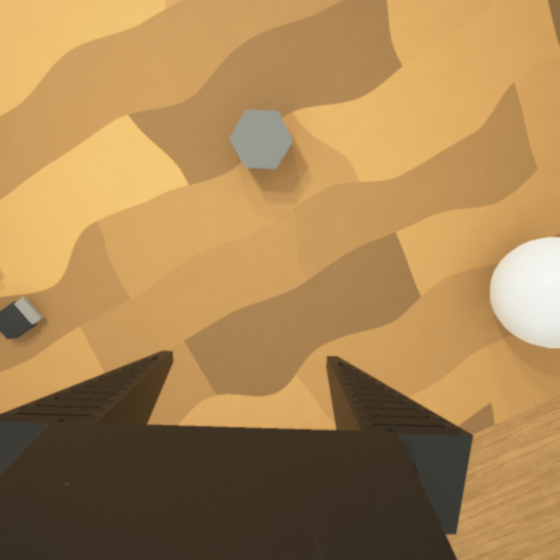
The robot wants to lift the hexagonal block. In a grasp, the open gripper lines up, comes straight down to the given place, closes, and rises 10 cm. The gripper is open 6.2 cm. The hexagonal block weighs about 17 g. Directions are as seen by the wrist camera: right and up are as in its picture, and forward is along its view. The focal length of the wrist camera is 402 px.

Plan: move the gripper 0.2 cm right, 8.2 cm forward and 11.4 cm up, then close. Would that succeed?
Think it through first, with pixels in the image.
Open fingertips: [212, 143] and [313, 147]
Their height above the table: 1.1 cm
Way in: clear.
The fingers overlap it by 0.9 cm from their tips.
Width at the pads: 3.6 cm
Once gripped, the pads press on it head-on.
Weight: about 17 g
Center of mass: [261, 141], 0.2 cm horizontally from the middle of where it's gripped
The pads can hold that.
Answer: Yes
